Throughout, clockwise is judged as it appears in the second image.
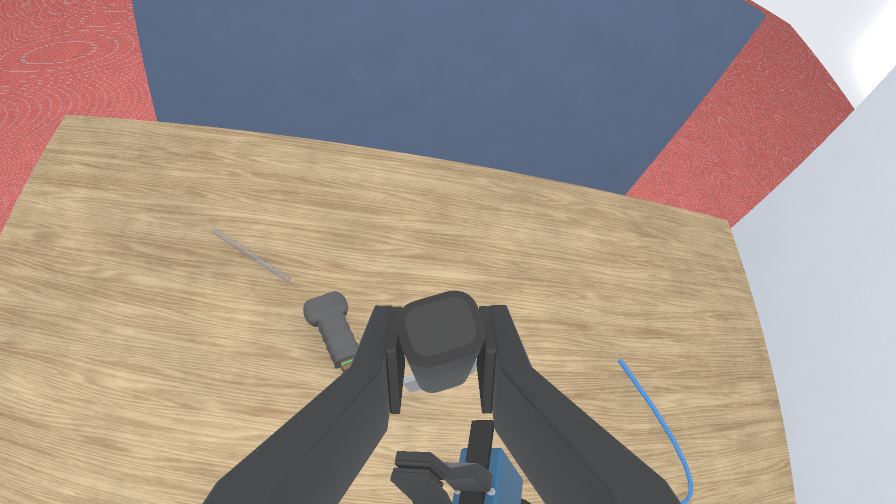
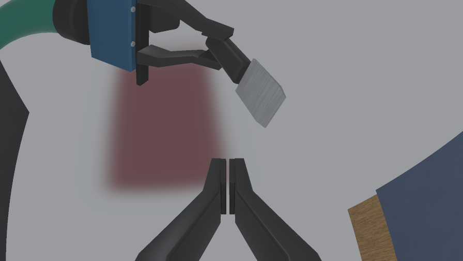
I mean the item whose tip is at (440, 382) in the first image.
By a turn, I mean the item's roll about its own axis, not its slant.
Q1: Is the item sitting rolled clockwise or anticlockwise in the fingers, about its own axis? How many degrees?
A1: Clockwise, 17°
